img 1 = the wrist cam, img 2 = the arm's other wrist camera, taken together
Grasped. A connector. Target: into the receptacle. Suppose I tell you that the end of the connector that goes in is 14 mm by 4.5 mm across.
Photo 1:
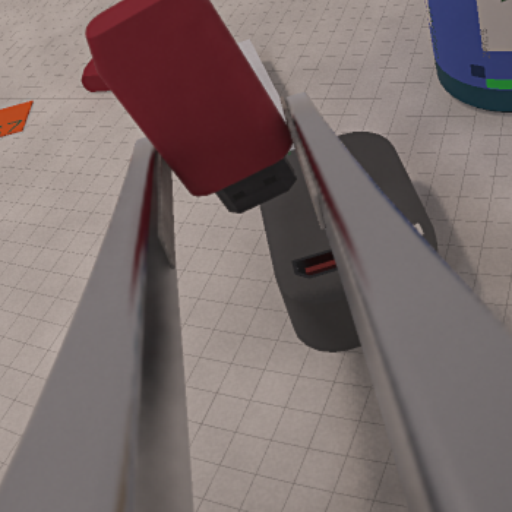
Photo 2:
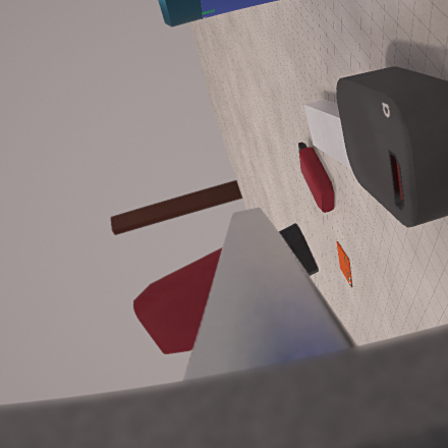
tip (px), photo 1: (263, 195)
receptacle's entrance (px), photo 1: (330, 260)
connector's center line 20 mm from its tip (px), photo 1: (210, 119)
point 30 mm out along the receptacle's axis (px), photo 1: (300, 154)
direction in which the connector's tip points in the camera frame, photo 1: [0.51, 0.71, 0.48]
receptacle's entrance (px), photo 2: (397, 182)
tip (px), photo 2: (309, 248)
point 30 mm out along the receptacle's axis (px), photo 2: (287, 213)
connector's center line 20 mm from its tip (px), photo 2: (237, 285)
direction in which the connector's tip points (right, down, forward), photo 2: [0.89, -0.45, -0.09]
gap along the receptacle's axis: 27.3 mm
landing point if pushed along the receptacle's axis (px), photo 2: (408, 219)
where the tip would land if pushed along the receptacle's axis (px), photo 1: (294, 288)
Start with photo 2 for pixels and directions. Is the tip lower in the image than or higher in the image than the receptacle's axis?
lower
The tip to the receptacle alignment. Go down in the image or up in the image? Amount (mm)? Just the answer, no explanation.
up, 9.9 mm
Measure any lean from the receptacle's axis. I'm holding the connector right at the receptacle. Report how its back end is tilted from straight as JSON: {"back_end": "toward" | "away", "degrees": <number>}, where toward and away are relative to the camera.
{"back_end": "away", "degrees": 5}
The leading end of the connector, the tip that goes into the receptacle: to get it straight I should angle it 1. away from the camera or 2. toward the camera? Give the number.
1
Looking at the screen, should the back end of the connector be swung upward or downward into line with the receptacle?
upward
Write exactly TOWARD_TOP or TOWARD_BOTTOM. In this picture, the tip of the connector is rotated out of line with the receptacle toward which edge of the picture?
TOWARD_TOP
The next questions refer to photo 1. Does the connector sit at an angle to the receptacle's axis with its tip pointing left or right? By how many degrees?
right, 12°
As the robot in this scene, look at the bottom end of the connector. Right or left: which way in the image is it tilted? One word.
right
